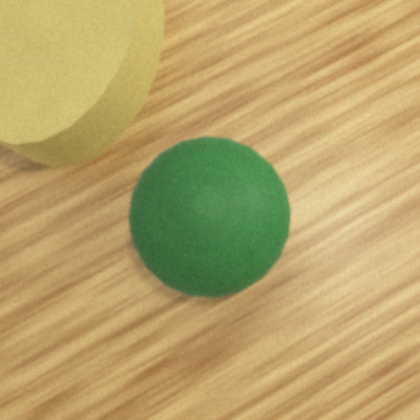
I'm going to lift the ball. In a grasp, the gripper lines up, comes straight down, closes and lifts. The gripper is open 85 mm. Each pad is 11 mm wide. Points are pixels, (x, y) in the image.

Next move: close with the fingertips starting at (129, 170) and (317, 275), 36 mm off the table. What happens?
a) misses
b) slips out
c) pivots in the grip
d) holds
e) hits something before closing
d
